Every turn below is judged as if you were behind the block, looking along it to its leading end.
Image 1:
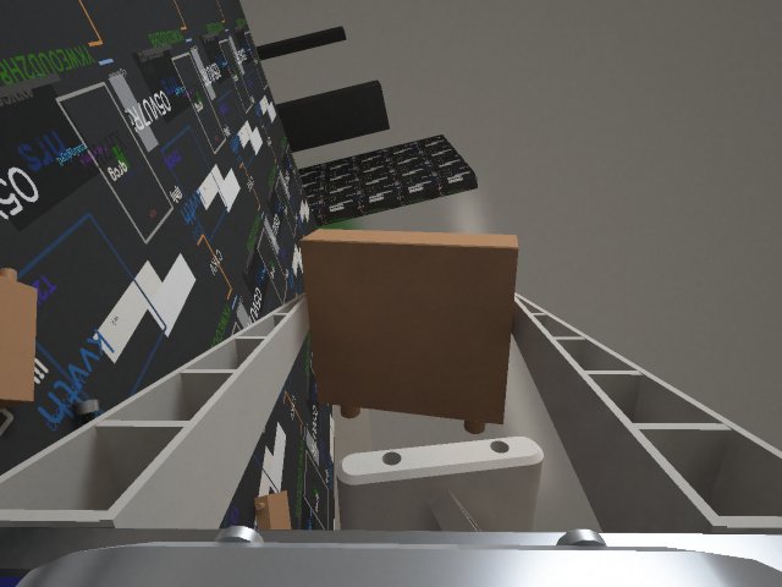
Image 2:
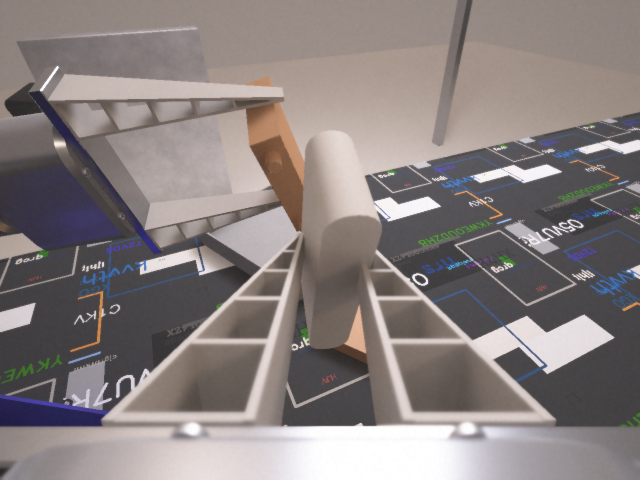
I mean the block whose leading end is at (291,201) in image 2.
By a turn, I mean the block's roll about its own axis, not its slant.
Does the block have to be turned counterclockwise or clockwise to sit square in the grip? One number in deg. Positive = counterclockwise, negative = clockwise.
11
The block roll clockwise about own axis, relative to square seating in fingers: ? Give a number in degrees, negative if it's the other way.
11
